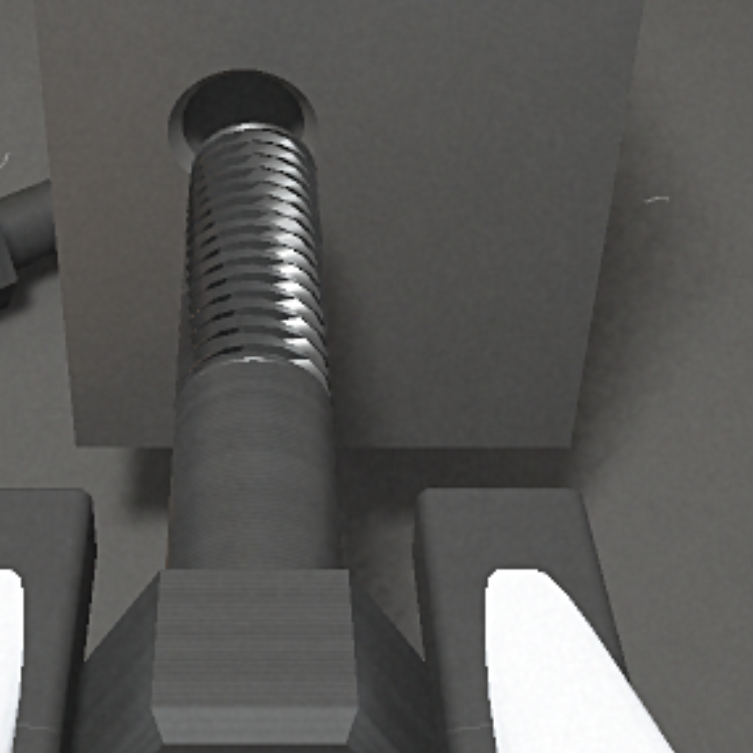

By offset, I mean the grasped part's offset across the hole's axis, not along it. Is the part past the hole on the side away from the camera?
No
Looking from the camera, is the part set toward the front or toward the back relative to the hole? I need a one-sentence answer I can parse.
It is set toward the front.
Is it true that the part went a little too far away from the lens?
No
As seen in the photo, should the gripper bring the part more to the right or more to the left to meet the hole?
It should bring it more to the left.
